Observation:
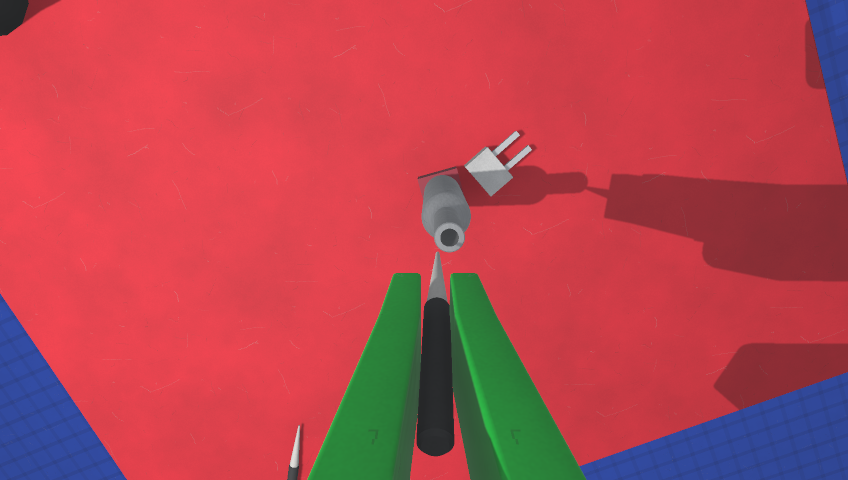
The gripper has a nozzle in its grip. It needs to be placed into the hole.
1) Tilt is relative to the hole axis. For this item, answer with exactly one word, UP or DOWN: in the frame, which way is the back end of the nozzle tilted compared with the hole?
DOWN
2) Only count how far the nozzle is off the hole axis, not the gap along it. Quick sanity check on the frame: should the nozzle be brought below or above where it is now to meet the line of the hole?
Above
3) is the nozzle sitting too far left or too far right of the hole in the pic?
too far left
